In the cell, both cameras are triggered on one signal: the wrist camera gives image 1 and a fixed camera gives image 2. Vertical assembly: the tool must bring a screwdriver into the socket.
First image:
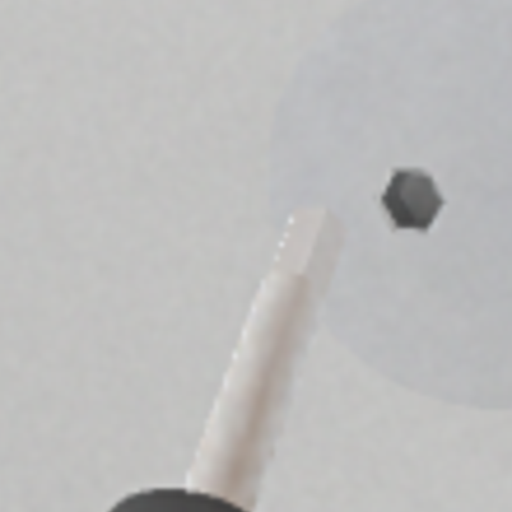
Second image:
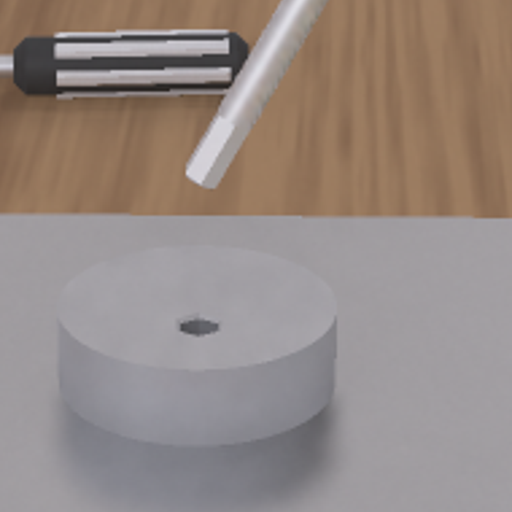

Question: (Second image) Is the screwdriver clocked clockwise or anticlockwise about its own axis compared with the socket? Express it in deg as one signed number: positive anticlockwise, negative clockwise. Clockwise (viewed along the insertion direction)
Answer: 1
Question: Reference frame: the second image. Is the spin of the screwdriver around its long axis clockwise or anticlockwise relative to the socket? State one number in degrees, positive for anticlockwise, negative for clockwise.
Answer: 1
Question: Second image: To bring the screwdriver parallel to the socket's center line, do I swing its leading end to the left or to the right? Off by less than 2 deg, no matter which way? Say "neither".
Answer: Right
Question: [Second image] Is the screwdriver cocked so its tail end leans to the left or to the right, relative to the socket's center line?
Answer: Right
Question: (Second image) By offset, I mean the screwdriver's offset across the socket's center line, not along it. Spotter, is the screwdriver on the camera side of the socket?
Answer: Yes
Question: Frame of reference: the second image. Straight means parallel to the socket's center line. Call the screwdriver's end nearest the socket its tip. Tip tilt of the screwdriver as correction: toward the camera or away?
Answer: As correction, the tip should be tilted 2° away from the camera.
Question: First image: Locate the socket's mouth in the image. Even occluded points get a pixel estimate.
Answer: (410, 201)
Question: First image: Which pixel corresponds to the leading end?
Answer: (318, 227)
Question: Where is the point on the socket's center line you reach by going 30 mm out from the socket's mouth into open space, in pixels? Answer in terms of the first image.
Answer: (303, 237)
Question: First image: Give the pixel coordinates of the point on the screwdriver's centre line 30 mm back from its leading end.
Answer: (235, 454)
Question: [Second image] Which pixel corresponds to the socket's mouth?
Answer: (199, 324)
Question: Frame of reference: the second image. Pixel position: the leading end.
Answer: (199, 179)
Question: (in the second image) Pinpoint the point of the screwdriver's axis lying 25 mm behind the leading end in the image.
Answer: (289, 26)
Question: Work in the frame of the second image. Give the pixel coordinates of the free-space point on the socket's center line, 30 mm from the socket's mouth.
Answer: (199, 126)
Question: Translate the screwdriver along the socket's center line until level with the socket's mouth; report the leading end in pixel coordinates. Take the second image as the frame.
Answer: (199, 328)
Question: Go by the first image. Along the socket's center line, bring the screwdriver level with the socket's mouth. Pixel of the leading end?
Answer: (397, 201)
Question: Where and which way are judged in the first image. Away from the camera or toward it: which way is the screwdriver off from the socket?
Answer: away
